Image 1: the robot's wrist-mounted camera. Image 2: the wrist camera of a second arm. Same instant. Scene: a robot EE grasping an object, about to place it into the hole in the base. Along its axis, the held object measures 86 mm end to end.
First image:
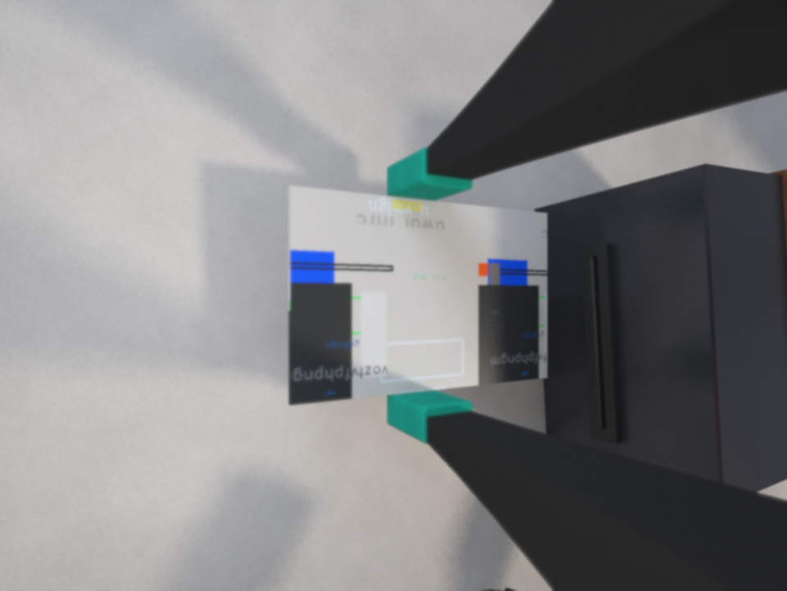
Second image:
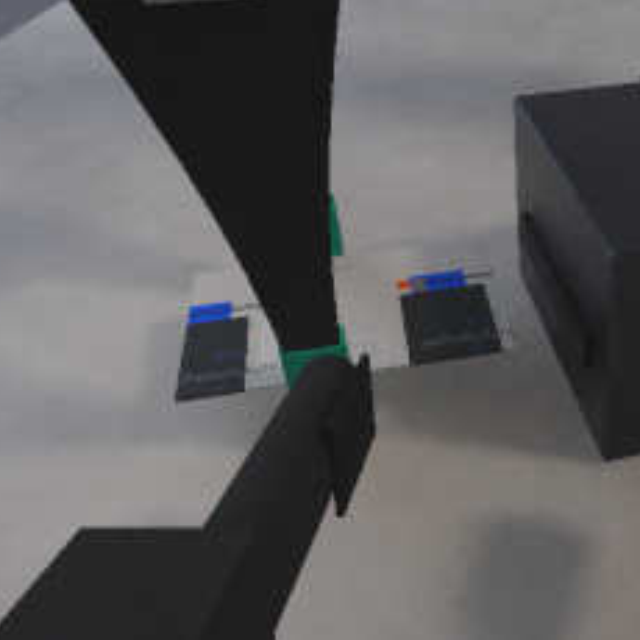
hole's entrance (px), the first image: (598, 342)
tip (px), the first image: (546, 295)
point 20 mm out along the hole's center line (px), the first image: (552, 348)
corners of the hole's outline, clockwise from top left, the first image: (591, 259), (596, 259), (604, 426), (600, 425)
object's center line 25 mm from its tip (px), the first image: (486, 295)
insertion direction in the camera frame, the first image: [0.88, -0.04, 0.47]
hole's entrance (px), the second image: (549, 283)
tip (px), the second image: (498, 288)
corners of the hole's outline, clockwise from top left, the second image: (524, 231), (578, 340), (578, 345), (525, 236)
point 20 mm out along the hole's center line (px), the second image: (476, 295)
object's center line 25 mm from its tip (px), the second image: (411, 301)
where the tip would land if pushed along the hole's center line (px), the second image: (534, 283)
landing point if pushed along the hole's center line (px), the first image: (570, 294)
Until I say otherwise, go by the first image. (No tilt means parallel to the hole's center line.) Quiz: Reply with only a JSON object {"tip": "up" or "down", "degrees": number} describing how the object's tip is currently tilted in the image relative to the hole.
{"tip": "down", "degrees": 2}
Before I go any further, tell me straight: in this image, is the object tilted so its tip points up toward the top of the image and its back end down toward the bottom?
No
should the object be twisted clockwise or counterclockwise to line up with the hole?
counterclockwise
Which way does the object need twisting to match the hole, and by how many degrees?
Counterclockwise, 2°
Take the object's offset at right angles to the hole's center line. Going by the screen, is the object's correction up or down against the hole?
The correction is down on the screen.
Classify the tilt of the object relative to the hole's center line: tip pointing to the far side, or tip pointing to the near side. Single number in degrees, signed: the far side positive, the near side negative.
0
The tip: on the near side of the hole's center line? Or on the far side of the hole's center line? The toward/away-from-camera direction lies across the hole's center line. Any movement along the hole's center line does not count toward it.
far side
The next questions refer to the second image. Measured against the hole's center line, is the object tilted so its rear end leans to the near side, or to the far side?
far side
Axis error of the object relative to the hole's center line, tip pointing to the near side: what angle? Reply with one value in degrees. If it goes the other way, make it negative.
2
